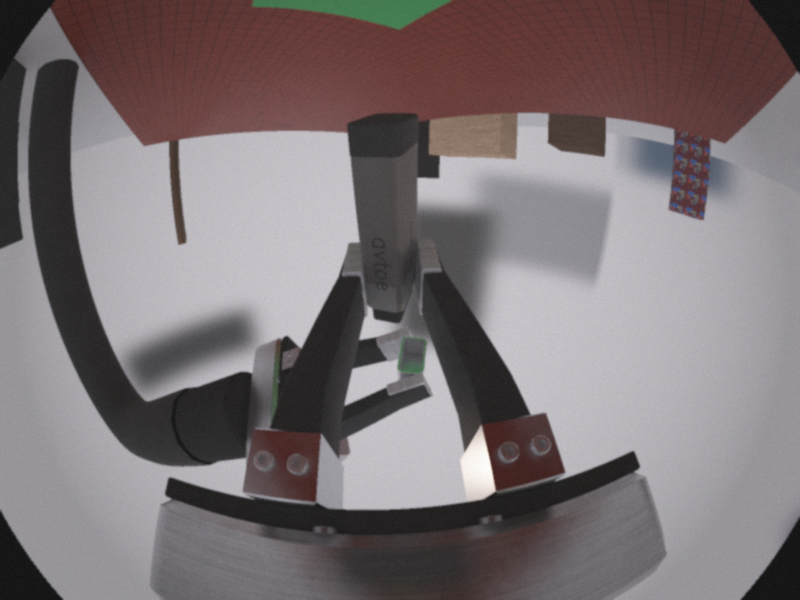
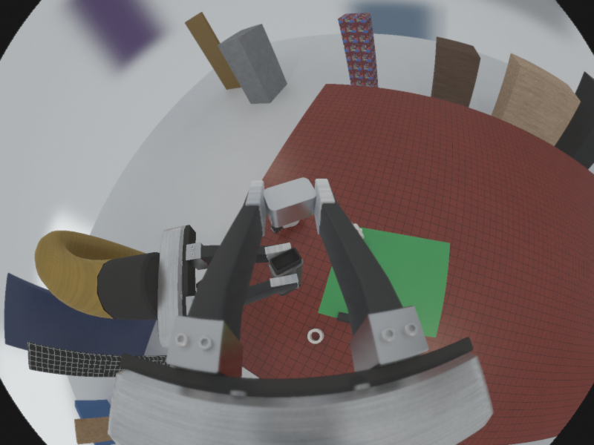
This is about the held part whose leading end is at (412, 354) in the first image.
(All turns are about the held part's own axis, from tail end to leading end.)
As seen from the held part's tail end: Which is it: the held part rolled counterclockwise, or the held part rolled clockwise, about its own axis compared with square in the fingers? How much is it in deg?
counterclockwise, 20°

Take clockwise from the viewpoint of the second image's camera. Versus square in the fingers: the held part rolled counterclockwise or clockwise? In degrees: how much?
counterclockwise, 20°

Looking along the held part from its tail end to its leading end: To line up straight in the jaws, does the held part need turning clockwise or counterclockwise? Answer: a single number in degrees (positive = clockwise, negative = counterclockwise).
20
